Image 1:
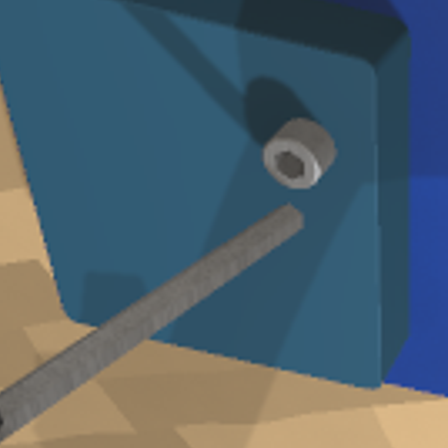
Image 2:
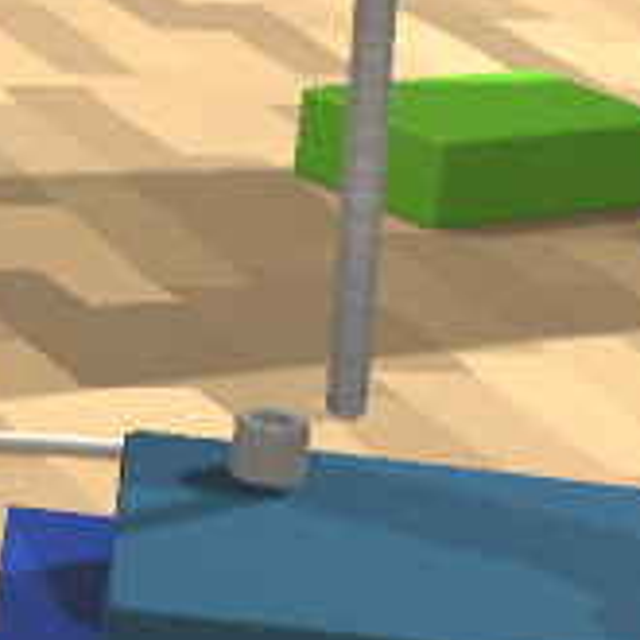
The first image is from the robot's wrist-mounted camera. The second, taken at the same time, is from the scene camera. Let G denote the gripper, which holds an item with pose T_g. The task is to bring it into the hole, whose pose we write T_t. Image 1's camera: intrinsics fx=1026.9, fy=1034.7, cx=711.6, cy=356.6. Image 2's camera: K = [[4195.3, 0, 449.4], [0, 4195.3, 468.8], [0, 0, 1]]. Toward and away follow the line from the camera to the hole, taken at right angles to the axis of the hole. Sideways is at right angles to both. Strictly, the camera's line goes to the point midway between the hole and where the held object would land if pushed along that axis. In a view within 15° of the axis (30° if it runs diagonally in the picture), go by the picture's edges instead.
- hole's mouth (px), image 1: [289, 165]
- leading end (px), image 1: [292, 216]
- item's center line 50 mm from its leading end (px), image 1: [44, 386]
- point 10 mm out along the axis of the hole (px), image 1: [260, 197]
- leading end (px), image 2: [345, 412]
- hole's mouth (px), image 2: [273, 418]
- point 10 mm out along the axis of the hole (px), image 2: [283, 339]
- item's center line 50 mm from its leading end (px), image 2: [373, 27]
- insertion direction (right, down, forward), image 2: [-0.13, 0.94, 0.31]
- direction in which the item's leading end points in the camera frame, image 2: [-0.08, 0.87, 0.48]
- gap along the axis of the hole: 1.7 mm
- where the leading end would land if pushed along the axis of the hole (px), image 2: [344, 425]
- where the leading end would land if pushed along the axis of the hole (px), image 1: [296, 211]
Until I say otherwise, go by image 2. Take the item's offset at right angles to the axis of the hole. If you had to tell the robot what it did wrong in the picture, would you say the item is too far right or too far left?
I'd say it's too far right.
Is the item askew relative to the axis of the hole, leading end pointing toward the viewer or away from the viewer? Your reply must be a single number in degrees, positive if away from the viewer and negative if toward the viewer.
+11
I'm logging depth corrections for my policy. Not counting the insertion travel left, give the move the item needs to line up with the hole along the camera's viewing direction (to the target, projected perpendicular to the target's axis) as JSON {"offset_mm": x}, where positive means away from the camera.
{"offset_mm": -1.0}
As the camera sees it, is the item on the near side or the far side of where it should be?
the far side
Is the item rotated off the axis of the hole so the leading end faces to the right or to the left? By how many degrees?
right, 3°
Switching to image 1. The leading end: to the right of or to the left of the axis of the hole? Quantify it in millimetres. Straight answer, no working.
right, 5.2 mm
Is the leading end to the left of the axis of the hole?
no
